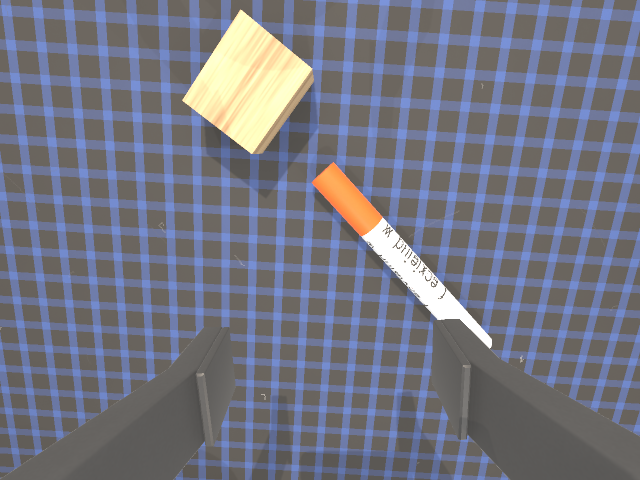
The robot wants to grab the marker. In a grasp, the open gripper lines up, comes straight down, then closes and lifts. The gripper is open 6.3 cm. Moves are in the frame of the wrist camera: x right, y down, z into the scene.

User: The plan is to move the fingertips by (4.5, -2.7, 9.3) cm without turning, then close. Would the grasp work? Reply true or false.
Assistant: true

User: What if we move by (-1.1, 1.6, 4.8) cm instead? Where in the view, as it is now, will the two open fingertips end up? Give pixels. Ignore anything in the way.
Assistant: (232, 358) and (373, 353)

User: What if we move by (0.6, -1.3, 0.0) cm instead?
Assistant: (252, 316) and (450, 310)

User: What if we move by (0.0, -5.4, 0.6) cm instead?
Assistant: (237, 191) and (426, 183)

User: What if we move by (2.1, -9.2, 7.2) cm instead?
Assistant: (306, 132) and (429, 127)
